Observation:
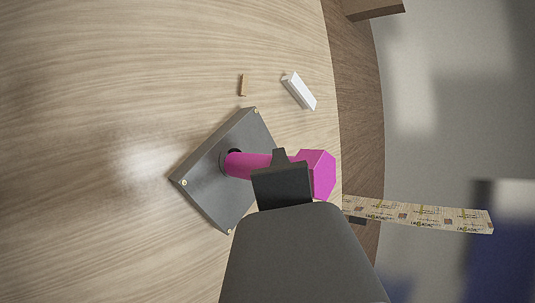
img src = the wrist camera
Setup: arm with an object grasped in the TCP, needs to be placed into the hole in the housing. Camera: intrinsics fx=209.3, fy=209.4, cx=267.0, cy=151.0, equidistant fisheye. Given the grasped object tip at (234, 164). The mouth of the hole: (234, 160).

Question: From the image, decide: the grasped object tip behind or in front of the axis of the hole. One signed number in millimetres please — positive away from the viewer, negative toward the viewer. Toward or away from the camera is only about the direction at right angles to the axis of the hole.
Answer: -1.3
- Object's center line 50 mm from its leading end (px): (262, 168)
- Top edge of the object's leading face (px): (235, 151)
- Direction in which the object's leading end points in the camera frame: [-0.72, -0.04, 0.69]
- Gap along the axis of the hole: 2.3 mm
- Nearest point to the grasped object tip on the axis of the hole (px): (235, 160)
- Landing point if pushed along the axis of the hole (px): (233, 164)
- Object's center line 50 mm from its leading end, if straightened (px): (262, 168)
